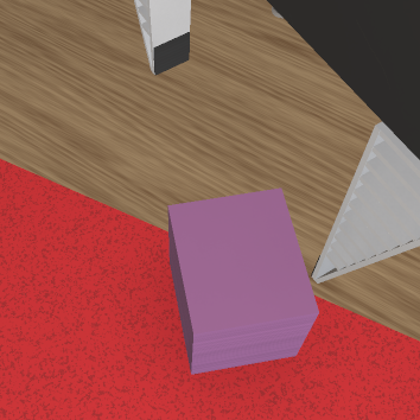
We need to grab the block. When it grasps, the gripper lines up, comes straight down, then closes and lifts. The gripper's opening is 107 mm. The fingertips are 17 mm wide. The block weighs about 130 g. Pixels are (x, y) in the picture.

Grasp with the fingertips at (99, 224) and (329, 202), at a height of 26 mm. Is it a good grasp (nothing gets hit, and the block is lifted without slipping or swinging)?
No
